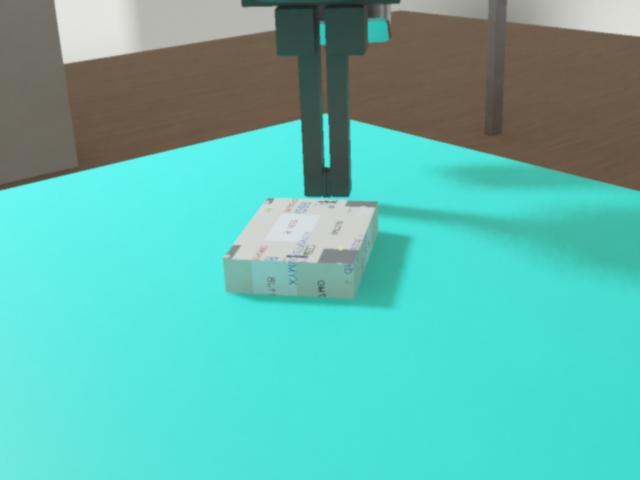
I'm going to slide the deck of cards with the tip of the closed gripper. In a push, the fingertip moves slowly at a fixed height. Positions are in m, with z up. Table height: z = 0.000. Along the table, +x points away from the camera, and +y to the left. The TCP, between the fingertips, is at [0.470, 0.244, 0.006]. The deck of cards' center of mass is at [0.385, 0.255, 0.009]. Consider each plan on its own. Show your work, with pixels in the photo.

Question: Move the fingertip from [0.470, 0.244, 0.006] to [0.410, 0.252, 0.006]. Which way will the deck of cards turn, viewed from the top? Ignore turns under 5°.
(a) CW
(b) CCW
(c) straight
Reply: Center of mass: [306, 243]
Path: [328, 194] to [314, 230]
The line of the push goes through the center of mass.
That leaves almost no lever to turn it.
Answer: c

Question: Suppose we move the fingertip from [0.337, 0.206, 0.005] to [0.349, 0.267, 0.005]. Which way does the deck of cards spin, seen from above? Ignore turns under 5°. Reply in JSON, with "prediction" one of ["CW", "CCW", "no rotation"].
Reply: Center of mass: [306, 243]
Path: [411, 285] to [280, 279]
Looking along the push, its line passes 0.038 m left of the center of mass.
Pushing on the left turns it clockwise.
Answer: {"prediction": "CW"}

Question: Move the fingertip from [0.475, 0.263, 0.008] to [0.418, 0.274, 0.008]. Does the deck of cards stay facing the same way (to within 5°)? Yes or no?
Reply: Center of mass: [306, 243]
Path: [296, 189] to [273, 223]
Looking along the push, its line passes 0.024 m right of the center of mass.
Pushing on the right turns it counterclockwise.
Answer: No

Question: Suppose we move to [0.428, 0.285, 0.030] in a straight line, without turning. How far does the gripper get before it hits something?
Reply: Path of the gripper's tip: [328, 194] to [251, 179]
Height above the table: 0.006 m to 0.030 m
Nothing is in the way.
Answer: All the way

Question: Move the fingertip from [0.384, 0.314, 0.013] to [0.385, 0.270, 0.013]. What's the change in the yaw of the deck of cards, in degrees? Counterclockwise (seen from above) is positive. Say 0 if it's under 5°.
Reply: Center of mass: [306, 243]
Path: [190, 241] to [277, 238]
The line of the push goes through the center of mass.
That leaves almost no lever to turn it.
Answer: 0

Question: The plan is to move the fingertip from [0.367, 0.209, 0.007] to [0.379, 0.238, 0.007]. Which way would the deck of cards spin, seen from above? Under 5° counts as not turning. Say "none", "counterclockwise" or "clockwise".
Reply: Center of mass: [306, 243]
Path: [400, 257] to [340, 250]
The line of the push goes through the center of mass.
That leaves almost no lever to turn it.
Answer: none
